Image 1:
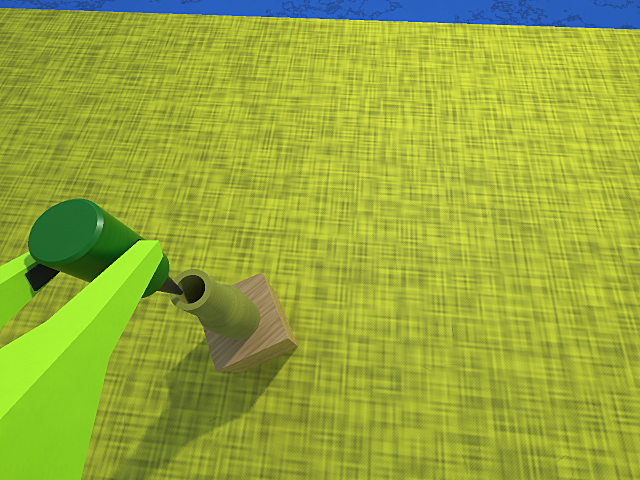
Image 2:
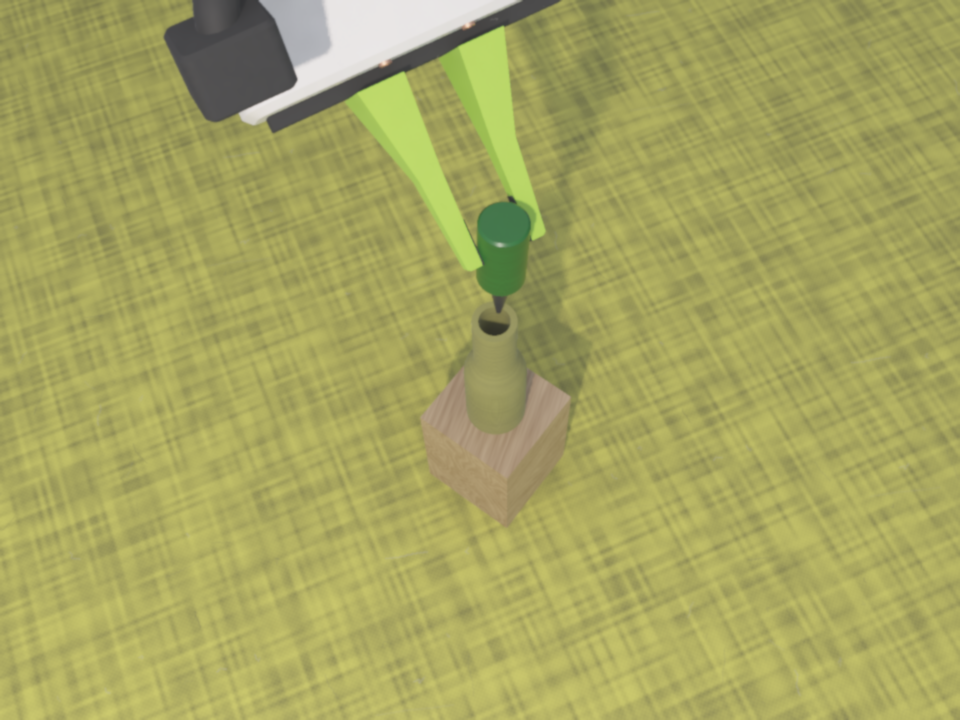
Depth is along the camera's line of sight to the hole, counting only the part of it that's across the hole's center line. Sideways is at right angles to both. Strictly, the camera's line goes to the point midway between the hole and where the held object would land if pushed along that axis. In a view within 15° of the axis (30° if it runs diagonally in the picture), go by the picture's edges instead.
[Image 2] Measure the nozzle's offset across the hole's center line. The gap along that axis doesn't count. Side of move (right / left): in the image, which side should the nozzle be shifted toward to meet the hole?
Left
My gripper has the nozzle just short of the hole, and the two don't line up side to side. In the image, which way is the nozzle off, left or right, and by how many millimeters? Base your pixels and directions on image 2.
Right, 1.9 mm
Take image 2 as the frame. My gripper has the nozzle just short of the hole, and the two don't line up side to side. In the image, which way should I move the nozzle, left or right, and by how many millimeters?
Left, 1.9 mm
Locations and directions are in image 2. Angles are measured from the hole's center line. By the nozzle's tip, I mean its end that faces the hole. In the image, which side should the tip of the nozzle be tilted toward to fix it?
Right
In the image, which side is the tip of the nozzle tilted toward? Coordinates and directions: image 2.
Left
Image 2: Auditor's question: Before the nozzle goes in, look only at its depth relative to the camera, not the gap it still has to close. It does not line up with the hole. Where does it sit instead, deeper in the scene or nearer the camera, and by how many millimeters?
Deeper in the scene, 3.7 mm
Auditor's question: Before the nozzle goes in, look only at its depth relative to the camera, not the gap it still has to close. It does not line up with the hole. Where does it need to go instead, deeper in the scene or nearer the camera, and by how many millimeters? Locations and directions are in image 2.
Nearer the camera, 3.7 mm
